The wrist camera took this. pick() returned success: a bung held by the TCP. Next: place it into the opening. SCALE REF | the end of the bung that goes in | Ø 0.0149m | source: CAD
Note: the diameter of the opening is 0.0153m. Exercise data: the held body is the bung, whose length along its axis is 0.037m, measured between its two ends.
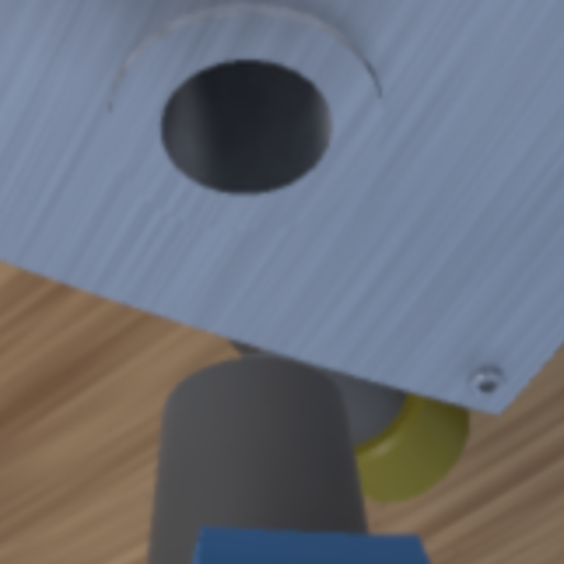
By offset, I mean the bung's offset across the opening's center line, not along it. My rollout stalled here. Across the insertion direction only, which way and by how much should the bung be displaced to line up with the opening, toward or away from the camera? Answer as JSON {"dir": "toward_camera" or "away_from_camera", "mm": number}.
{"dir": "toward_camera", "mm": 1.2}
